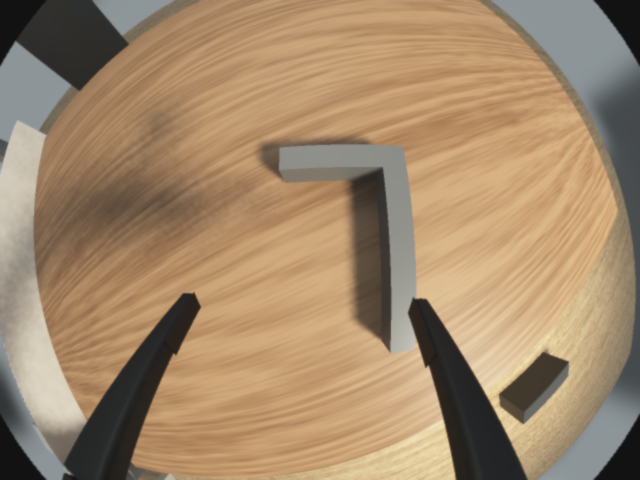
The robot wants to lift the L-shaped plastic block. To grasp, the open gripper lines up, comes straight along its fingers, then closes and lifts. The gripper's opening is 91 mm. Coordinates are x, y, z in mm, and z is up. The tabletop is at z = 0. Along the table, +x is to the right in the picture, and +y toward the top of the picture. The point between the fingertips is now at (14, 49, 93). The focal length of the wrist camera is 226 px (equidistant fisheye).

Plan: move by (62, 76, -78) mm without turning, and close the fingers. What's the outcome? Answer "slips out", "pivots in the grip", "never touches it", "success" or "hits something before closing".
success
